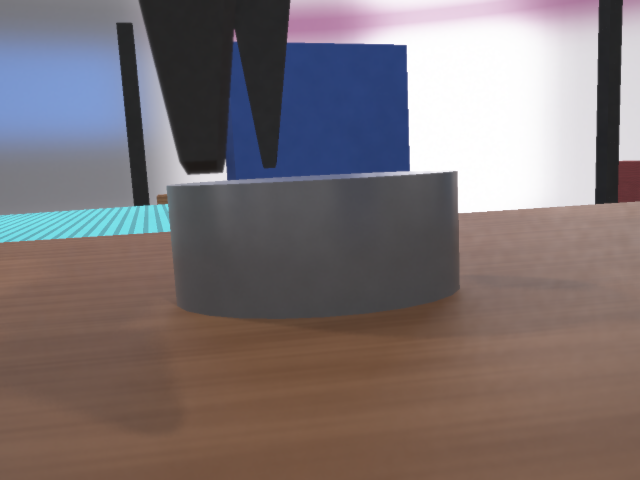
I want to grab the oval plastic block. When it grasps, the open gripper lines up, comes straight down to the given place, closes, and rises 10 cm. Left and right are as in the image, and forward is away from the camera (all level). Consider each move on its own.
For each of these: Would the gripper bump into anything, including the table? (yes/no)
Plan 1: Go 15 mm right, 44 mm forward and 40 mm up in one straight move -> no
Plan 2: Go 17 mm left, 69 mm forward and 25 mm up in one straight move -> no
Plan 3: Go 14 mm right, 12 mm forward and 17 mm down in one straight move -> yes
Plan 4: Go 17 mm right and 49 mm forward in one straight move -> no
